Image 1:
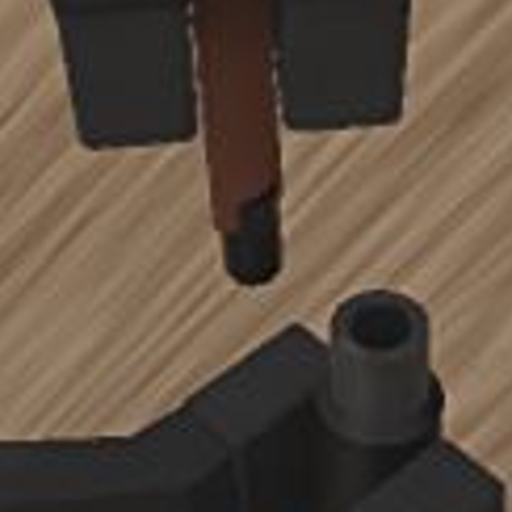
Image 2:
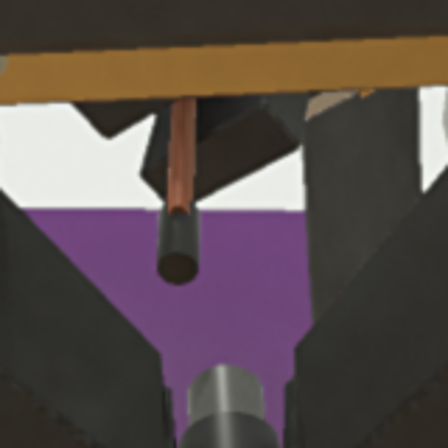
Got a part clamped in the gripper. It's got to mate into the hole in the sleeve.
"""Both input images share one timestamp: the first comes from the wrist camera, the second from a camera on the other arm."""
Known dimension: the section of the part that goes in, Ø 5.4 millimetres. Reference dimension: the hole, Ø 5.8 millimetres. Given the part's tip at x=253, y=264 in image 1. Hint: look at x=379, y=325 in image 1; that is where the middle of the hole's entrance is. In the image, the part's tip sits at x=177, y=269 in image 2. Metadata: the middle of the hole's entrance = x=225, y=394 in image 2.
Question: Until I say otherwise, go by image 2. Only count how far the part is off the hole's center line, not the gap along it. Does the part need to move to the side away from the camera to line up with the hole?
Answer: Yes

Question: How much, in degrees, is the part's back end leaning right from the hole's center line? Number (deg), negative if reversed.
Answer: 3

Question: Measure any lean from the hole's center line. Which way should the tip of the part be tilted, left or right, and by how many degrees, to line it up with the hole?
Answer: Right, 3 degrees

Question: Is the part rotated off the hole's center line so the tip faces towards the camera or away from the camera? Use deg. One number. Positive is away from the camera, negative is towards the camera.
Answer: 4

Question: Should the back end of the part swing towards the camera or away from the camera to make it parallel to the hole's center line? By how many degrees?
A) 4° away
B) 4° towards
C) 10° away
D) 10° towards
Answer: A
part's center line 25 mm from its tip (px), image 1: x=235, y=56
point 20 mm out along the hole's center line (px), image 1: x=380, y=165
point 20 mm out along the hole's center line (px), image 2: x=218, y=294
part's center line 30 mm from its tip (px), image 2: x=183, y=123
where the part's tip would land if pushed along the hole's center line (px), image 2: x=179, y=328
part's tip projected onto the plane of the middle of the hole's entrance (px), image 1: x=259, y=352

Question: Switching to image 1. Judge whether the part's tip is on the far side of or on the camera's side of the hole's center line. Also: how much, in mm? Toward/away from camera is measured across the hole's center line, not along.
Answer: camera's side, 3.1 mm

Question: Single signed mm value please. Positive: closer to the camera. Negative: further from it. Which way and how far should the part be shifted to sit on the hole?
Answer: -3.1
